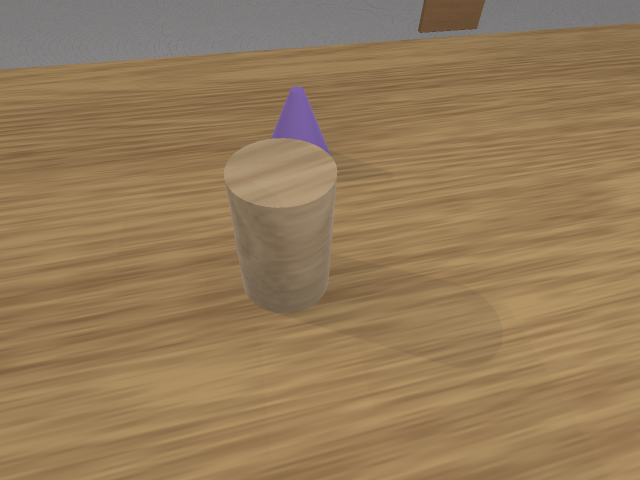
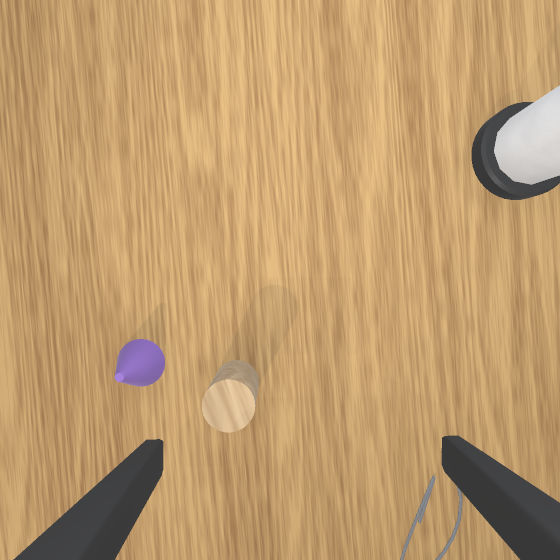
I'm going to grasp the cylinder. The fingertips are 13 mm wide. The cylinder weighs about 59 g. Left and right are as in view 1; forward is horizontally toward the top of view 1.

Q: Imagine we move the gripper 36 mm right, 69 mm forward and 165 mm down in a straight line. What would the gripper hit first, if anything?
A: Nothing
